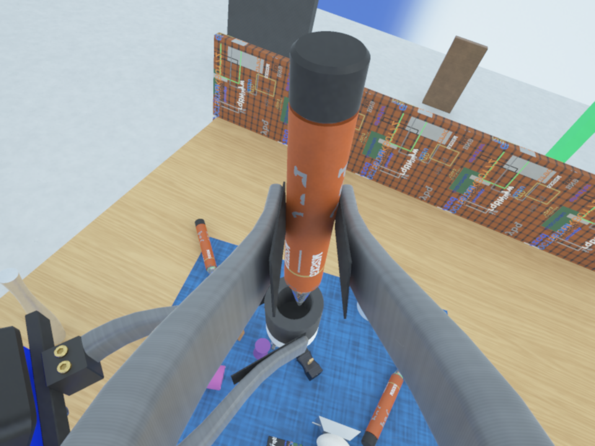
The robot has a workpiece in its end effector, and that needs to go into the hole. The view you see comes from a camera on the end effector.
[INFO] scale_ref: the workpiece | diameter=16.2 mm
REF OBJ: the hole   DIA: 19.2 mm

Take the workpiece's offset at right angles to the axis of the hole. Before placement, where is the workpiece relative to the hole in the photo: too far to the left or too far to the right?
It's too far to the right.
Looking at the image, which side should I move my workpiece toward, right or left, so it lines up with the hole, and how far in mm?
Left, 2.9 mm
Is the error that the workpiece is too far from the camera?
No
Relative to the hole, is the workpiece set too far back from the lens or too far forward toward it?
Too far forward toward the lens, 4.5 mm.
